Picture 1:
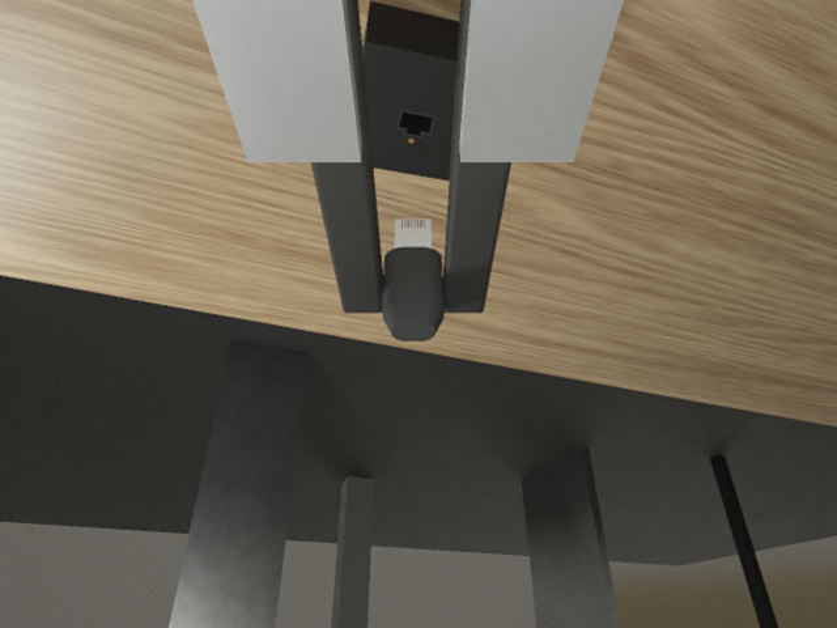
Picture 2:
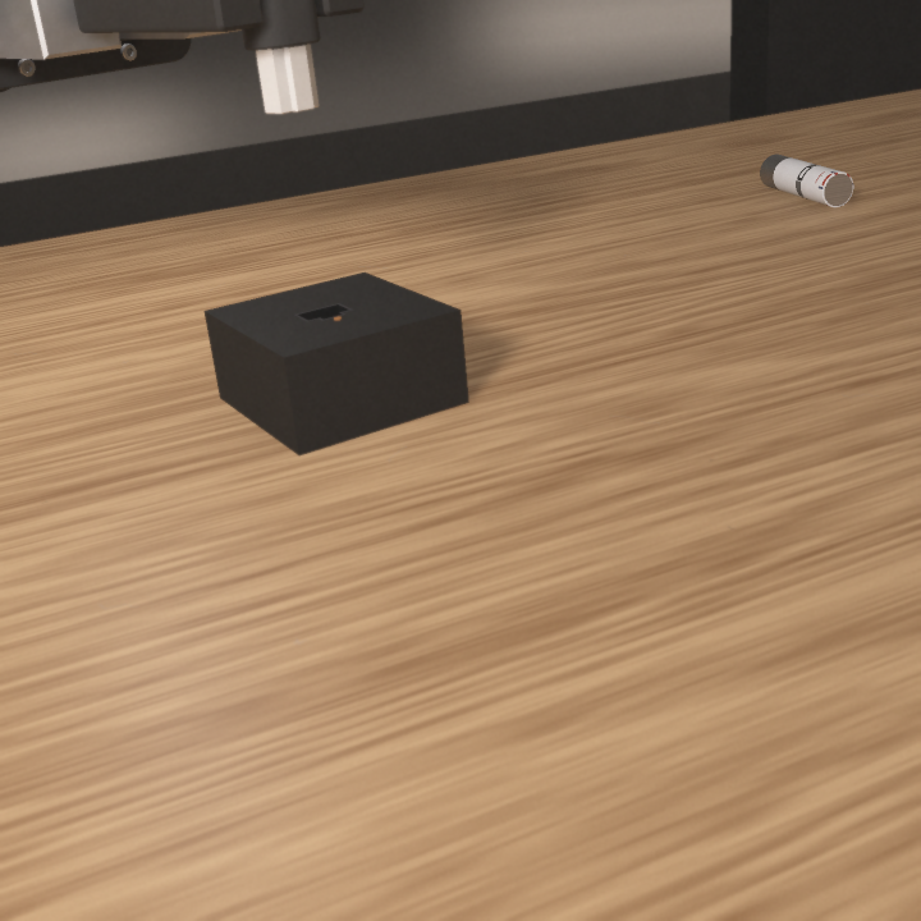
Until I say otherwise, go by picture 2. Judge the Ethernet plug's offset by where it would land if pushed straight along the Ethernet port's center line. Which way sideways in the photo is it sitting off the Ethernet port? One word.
left
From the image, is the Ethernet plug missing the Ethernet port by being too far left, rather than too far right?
Yes
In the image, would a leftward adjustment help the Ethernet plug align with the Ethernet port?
No
